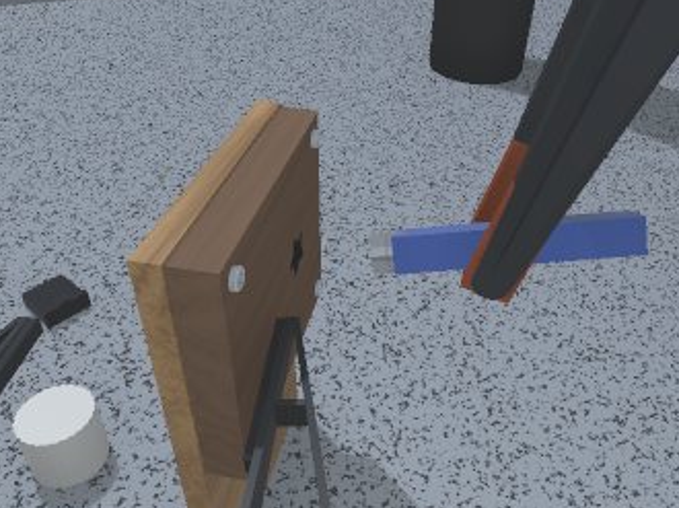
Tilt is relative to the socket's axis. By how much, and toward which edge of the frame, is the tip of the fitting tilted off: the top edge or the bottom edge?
12° toward the bottom edge
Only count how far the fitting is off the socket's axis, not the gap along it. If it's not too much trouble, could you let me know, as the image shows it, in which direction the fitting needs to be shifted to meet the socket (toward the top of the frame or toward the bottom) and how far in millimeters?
Toward the bottom of the frame, 2.9 mm
